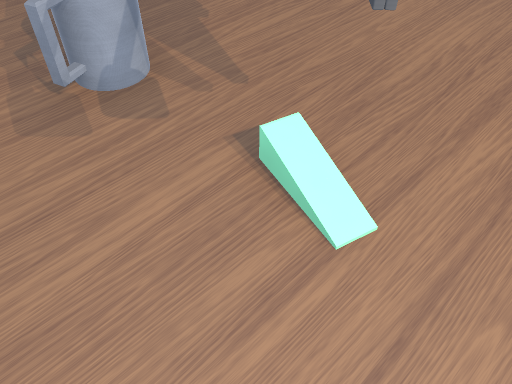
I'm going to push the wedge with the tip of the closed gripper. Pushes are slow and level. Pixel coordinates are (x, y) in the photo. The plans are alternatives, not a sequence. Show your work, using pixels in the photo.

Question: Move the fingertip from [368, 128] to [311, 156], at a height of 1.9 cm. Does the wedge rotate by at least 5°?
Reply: Center of mass: [304, 168]
The line of the push goes through the center of mass.
That leaves almost no lever to turn it.
Answer: No

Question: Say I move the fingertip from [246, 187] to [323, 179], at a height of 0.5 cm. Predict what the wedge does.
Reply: Center of mass: [304, 168]
Looking along the push, its line passes 0.8 cm right of the center of mass.
Pushing on the right turns it counterclockwise.
Answer: It slides, and turns counterclockwise by about 25° (seen from above).
